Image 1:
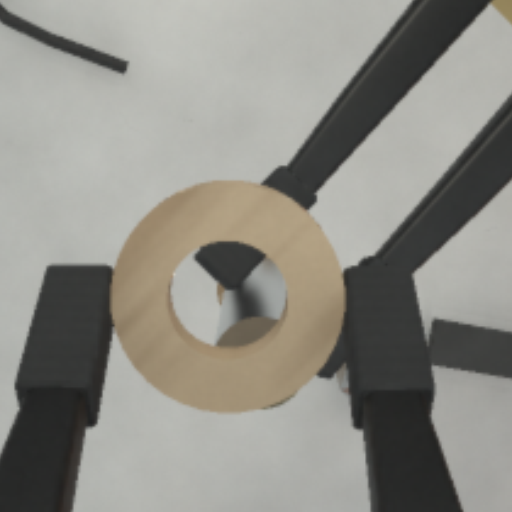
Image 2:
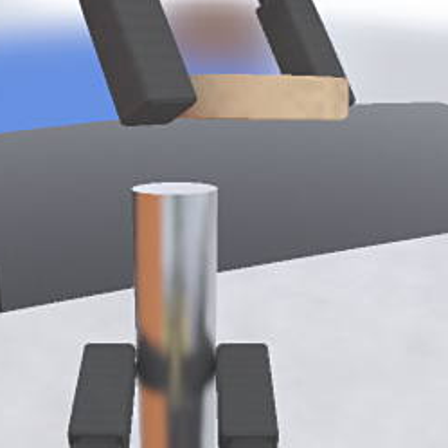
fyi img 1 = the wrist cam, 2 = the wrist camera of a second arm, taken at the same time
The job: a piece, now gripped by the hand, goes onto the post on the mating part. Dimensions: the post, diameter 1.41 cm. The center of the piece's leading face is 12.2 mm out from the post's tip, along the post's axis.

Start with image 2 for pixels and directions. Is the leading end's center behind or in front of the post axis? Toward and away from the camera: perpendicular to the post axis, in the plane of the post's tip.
in front
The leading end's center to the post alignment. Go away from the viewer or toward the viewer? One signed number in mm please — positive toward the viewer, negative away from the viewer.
-6
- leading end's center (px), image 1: (228, 291)
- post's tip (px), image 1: (260, 363)
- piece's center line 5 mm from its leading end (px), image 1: (227, 299)
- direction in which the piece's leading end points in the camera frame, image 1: [0.00, -0.10, 0.99]
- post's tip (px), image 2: (174, 188)
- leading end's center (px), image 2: (251, 115)
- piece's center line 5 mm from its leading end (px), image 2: (251, 83)
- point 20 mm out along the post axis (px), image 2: (174, 66)
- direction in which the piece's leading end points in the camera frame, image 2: [0.00, 0.95, 0.33]
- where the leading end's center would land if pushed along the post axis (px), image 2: (250, 194)
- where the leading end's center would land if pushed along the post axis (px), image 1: (231, 275)
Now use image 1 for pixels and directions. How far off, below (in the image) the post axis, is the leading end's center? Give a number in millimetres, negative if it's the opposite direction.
-13
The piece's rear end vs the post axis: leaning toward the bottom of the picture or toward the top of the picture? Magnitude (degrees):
0°
